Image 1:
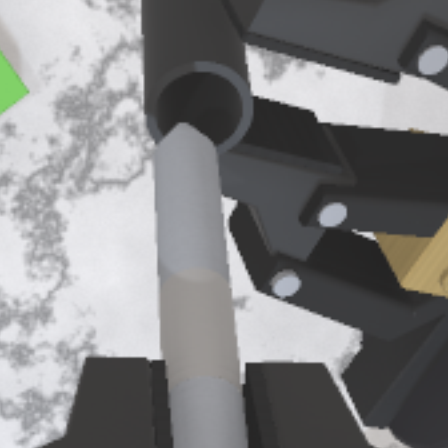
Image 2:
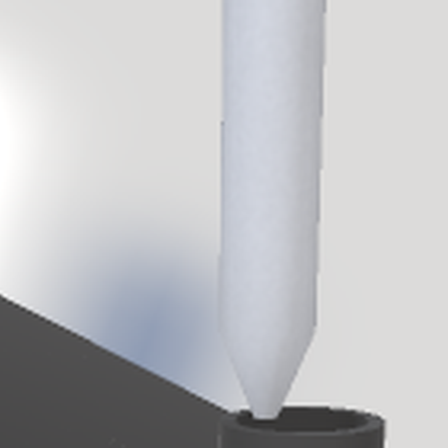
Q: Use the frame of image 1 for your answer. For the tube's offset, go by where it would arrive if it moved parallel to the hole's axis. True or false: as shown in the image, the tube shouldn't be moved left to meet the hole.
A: True
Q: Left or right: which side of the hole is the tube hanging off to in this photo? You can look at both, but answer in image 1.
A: left
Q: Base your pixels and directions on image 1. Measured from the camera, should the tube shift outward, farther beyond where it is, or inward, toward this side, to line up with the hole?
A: Inward
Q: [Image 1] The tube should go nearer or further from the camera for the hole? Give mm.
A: Nearer, 2.3 mm.
